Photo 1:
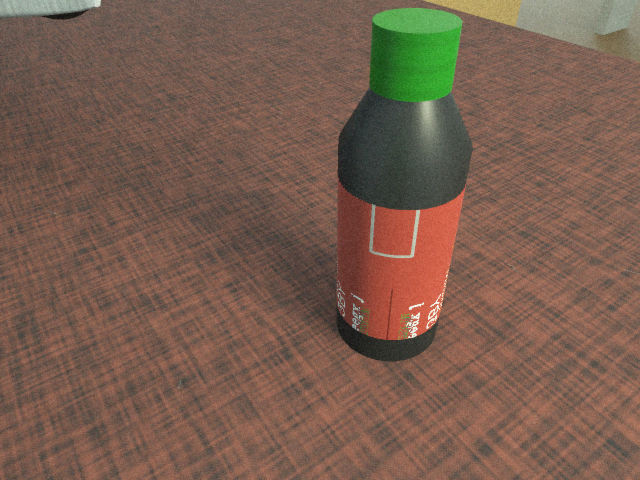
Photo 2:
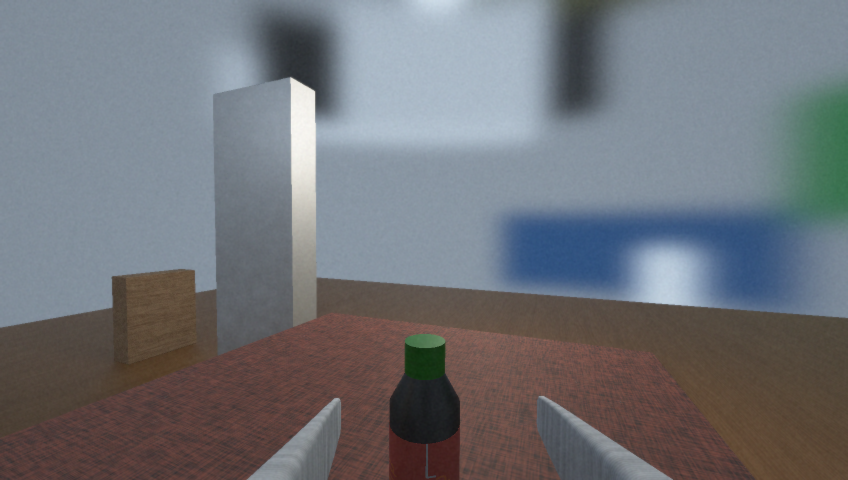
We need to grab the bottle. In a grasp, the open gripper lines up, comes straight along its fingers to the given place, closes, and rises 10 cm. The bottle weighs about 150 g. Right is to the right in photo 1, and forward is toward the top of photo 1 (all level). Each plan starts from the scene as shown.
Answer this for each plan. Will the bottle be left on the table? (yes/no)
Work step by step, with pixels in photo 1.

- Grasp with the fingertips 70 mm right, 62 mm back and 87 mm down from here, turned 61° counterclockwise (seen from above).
Open fingertips: (315, 194) and (416, 296)
Their height above the table: 61 mm
Way in: clear.
The fingers overlap it by 5 mm from their tips.
They meet a corner or a slope.
That's too steep for friction to hold.
Answer: yes

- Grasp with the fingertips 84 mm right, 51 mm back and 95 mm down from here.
Open fingertips: (346, 289) and (422, 195)
Their height above the table: 53 mm
Way in: clear.
The fingers overlap it by 23 mm from their tips.
Width at the pads: 48 mm
Once gripped, the pads press on it about 5° from head-on.
Weight: about 150 g
Center of mass: (396, 223)
The pads can hold that.
Answer: no
